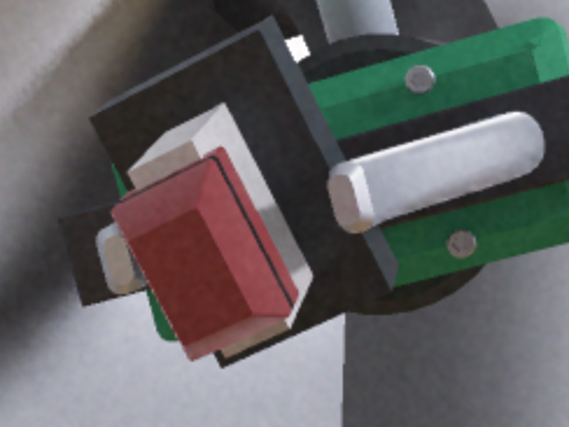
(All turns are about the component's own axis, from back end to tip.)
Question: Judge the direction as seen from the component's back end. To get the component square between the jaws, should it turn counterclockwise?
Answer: yes

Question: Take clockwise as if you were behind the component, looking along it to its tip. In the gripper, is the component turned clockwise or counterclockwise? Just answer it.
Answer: clockwise
